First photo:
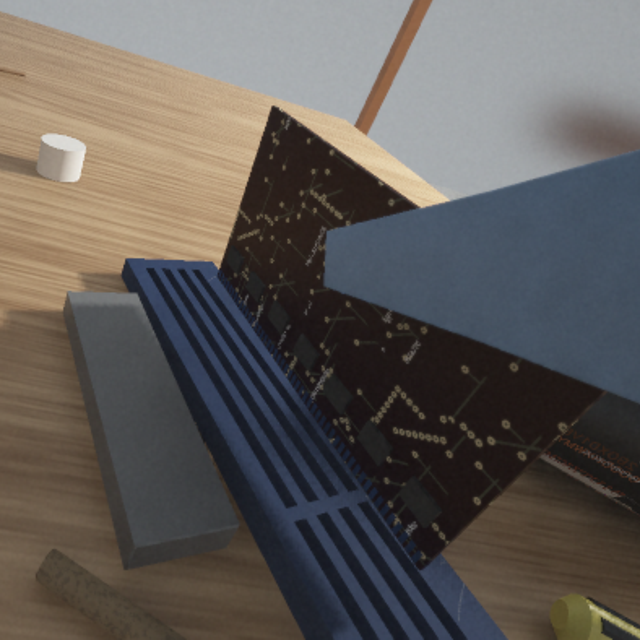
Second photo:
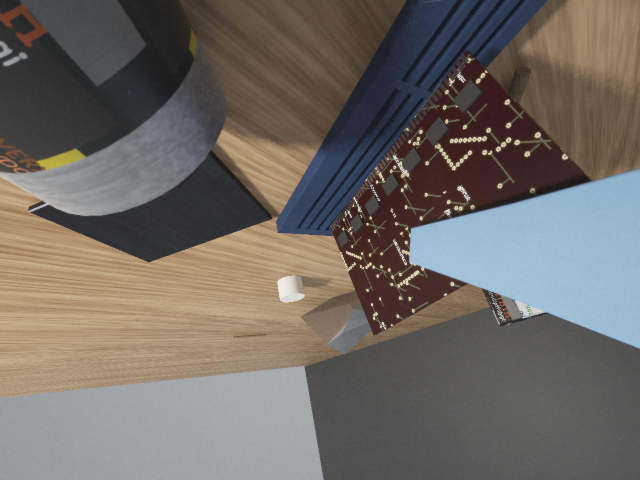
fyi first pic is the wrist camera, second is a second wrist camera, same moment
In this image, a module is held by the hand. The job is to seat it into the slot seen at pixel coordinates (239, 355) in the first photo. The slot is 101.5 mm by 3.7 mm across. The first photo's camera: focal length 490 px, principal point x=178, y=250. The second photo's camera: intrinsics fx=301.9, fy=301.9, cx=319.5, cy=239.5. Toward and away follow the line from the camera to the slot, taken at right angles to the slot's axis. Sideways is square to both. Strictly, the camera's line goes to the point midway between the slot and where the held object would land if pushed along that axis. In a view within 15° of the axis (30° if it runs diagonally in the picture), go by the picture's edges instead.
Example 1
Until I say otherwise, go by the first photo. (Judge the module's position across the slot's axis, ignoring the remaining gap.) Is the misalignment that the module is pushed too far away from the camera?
No

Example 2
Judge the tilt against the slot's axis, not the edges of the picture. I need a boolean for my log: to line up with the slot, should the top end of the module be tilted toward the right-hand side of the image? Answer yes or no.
yes

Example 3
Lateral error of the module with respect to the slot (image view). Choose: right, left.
Right

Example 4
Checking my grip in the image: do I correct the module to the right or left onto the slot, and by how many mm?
Left, 18.3 mm

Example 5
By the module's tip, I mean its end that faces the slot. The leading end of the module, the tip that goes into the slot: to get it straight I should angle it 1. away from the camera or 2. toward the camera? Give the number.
2

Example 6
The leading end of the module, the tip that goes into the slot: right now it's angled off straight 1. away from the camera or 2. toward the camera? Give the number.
1
